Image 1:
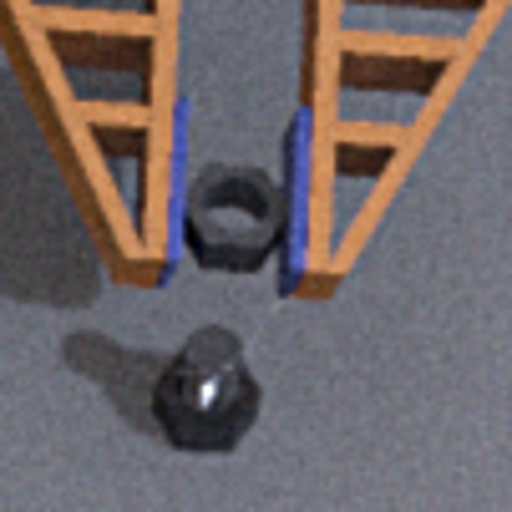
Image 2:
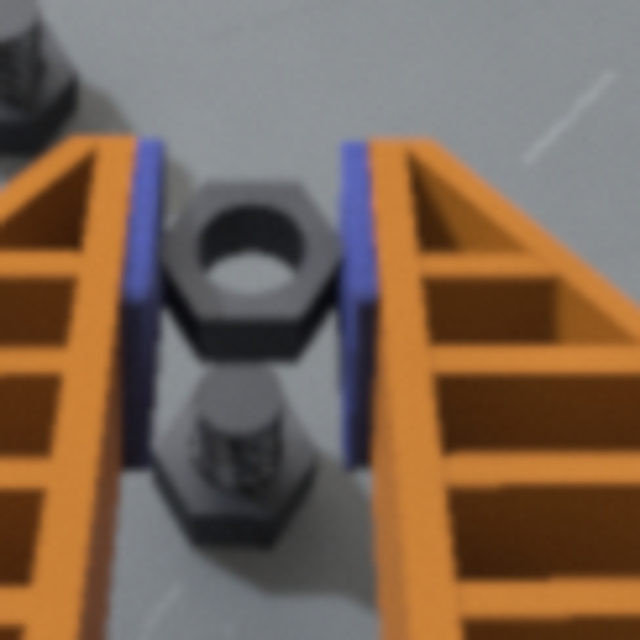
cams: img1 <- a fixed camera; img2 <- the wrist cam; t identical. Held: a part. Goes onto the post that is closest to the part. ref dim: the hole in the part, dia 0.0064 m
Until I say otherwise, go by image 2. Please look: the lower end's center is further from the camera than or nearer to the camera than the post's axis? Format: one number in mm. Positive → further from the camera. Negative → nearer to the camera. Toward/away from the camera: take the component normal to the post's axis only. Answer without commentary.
-2.5
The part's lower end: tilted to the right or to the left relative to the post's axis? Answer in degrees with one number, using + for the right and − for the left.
2
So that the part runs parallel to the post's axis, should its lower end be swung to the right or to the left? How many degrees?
2° left
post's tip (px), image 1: (214, 347)
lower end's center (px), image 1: (228, 234)
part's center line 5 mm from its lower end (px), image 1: (235, 204)
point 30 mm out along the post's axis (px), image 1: (244, 163)
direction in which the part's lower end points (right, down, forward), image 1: [-0.09, 0.60, 0.80]
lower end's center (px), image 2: (250, 298)
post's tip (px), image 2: (240, 396)
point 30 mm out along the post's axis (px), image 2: (260, 114)
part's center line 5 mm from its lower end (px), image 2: (251, 248)
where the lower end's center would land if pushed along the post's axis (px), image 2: (240, 431)
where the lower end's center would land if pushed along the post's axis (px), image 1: (214, 326)
